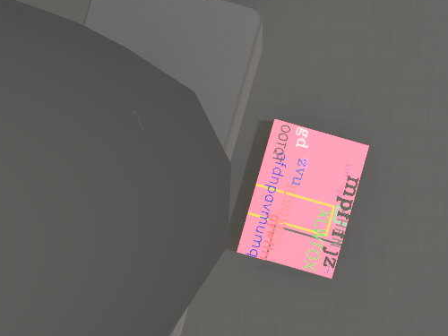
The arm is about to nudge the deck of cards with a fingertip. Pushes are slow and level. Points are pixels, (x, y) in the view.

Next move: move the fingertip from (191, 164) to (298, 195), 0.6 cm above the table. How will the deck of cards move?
It slides along with almost no turn.
